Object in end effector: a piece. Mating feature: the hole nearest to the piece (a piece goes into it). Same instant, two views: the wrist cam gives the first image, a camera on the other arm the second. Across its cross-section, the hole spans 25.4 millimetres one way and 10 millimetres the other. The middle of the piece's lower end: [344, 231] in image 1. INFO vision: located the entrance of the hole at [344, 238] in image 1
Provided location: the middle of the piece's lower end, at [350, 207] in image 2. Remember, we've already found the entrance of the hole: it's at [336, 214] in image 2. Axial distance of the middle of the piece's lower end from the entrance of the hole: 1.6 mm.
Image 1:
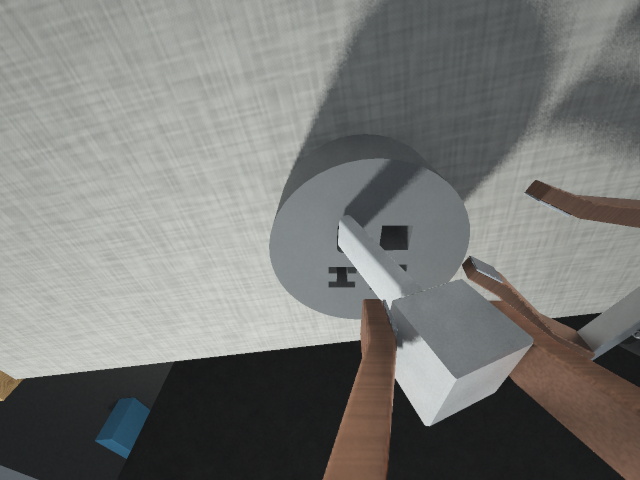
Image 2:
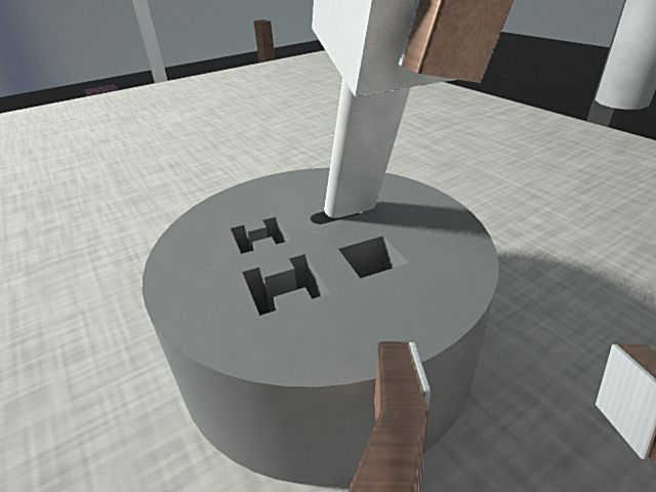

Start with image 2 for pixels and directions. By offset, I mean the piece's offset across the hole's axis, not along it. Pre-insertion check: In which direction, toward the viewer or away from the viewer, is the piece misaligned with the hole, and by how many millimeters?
Away from the viewer, 3.1 mm

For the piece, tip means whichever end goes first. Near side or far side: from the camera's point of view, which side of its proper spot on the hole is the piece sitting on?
Far side

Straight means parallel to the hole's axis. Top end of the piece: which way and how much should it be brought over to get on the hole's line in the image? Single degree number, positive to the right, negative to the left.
-8°

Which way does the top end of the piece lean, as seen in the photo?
Right

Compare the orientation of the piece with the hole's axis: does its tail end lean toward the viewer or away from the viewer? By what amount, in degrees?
Toward, 20°
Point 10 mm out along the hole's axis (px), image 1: [345, 247]
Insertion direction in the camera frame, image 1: [0.01, -0.57, 0.82]
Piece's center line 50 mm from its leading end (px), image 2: [369, 119]
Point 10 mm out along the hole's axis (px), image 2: [336, 194]
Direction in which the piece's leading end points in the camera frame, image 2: [-0.09, 0.55, 0.83]
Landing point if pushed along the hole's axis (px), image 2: [350, 210]
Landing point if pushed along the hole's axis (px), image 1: [344, 229]
